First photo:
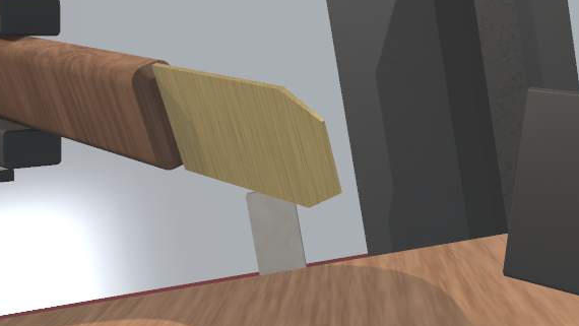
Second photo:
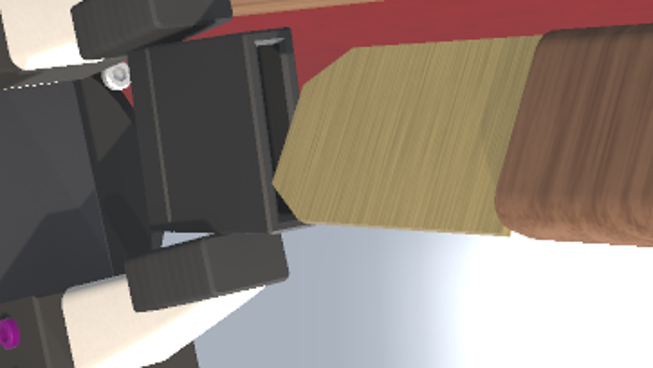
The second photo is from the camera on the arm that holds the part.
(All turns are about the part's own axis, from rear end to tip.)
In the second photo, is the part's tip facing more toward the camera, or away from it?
away

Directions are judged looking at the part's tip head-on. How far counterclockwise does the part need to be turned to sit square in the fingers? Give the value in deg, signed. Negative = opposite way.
-20

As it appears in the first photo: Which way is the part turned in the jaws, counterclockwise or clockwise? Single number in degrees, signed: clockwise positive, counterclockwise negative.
-20
